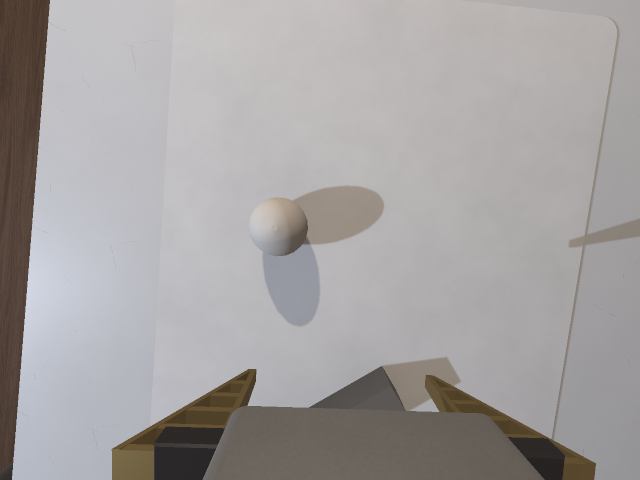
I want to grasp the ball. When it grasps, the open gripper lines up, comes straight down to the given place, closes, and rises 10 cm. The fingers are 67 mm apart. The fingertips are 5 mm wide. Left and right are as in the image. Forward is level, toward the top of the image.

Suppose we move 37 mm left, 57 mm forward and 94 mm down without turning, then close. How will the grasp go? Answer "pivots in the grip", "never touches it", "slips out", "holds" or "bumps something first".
holds

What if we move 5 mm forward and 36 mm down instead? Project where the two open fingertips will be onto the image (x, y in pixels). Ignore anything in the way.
[270, 327] and [399, 331]

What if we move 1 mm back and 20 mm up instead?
[243, 411] and [448, 418]

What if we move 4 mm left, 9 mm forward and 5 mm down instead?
[248, 346] and [410, 352]

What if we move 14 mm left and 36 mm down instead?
[244, 338] and [373, 342]

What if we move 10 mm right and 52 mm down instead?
[293, 325] and [409, 330]

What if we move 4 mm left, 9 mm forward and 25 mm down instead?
[257, 328] and [396, 333]

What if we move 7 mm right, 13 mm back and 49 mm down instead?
[287, 350] and [405, 354]
